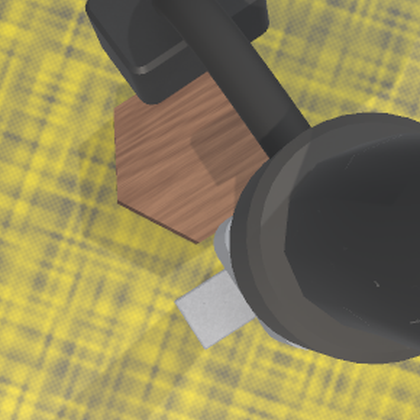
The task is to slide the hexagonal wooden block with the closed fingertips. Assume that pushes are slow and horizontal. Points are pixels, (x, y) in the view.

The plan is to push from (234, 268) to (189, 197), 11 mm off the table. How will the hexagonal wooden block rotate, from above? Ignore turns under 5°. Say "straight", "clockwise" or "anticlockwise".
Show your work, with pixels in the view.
In the view, it goes mostly up.
The center of mass is at (193, 153).
The push's line passes left of the center of mass.
Pushing up, left of the center of mass, turns it clockwise.
Answer: clockwise
